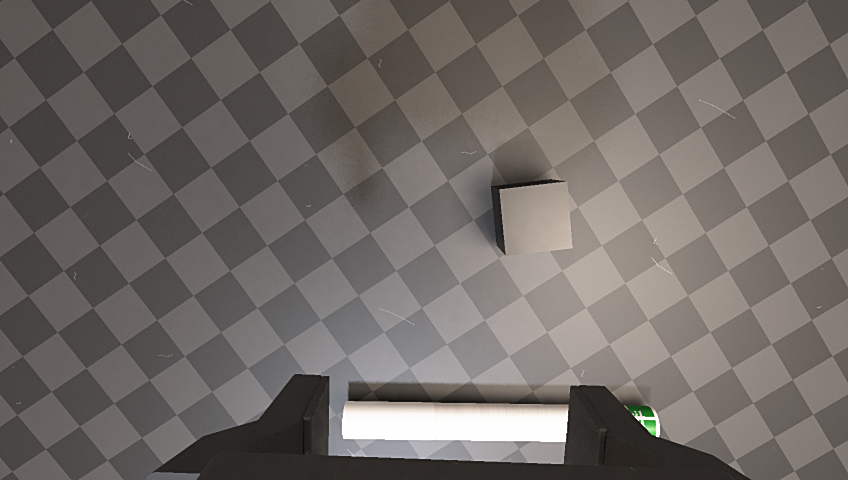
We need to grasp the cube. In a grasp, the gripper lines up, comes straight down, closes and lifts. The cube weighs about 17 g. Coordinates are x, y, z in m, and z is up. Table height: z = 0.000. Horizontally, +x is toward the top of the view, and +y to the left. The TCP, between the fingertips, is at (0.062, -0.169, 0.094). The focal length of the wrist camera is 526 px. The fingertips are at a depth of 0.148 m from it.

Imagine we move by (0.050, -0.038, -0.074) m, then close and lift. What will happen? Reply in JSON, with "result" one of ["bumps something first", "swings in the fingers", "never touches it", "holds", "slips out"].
{"result": "holds"}

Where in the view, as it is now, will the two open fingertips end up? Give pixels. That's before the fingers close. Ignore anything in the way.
(451, 213) and (616, 219)

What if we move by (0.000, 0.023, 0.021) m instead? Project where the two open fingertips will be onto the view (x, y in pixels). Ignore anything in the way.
(220, 456) and (495, 466)
